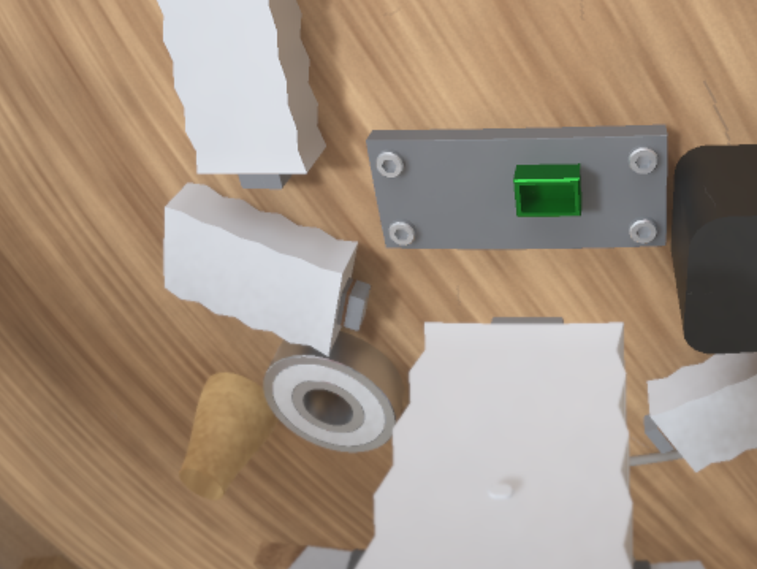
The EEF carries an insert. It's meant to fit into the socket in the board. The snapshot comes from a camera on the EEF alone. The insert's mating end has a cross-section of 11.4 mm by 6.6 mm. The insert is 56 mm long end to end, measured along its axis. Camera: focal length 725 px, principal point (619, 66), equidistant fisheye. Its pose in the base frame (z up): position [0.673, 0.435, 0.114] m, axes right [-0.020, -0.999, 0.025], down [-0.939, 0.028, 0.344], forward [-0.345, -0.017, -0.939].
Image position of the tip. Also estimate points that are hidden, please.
(529, 331)

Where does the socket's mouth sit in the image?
(547, 199)

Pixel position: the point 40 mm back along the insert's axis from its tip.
(506, 538)

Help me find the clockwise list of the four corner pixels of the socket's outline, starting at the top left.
(519, 185), (574, 184), (575, 212), (521, 213)

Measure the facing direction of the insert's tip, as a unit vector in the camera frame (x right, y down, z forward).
[-0.03, -0.34, 0.94]

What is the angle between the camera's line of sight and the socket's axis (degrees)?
31 deg

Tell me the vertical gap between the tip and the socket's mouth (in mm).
47.1 mm

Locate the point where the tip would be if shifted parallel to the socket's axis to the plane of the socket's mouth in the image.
(547, 189)

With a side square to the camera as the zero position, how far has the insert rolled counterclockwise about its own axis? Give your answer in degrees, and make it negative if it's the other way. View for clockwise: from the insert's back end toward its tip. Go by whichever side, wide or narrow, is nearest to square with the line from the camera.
10

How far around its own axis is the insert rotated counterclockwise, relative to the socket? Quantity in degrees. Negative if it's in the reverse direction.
0

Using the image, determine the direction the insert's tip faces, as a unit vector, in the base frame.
[0.00, 0.00, -1.00]

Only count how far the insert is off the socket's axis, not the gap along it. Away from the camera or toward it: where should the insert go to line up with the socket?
Away from it

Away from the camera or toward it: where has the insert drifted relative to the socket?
Toward it

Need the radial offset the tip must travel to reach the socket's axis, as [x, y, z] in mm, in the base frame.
[-2.5, 0.1, 0.0]
